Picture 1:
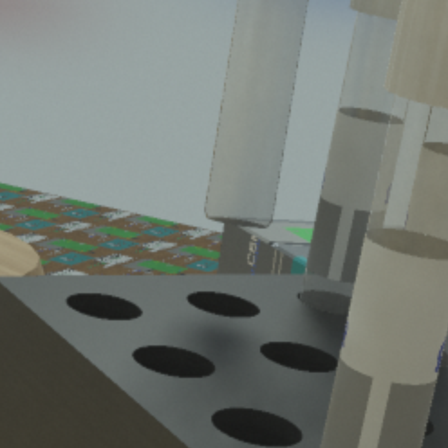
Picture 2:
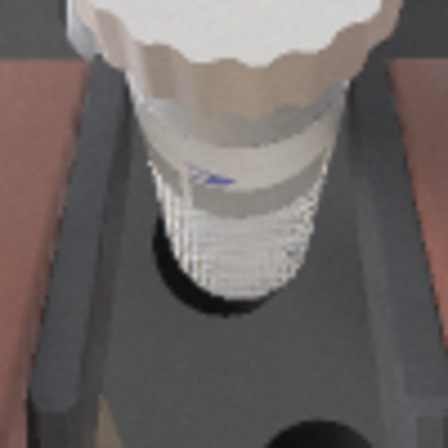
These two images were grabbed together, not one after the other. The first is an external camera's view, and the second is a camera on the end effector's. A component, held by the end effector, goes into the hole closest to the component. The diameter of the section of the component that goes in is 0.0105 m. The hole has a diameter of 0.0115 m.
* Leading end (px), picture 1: (237, 222)
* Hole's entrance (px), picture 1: (223, 304)
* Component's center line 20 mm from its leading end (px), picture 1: (258, 92)
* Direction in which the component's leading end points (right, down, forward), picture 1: [-0.15, 0.99, 0.08]
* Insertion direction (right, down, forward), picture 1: [-0.15, 0.96, 0.24]
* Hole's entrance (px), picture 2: (223, 245)
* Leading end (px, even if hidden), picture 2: (239, 229)
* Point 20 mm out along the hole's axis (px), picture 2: (263, 219)
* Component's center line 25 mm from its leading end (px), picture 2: (239, 186)
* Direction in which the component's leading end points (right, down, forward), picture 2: [0.07, 0.24, 0.97]
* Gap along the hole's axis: 13.1 mm
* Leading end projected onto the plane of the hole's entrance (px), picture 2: (214, 246)
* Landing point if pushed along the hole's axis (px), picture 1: (221, 302)

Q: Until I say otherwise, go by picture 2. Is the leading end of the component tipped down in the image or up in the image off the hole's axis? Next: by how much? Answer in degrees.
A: 1 deg down

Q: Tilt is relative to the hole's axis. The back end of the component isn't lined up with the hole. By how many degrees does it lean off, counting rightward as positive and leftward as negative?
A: -9°

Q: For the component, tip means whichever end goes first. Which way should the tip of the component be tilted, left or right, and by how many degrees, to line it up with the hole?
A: Left, 9 degrees
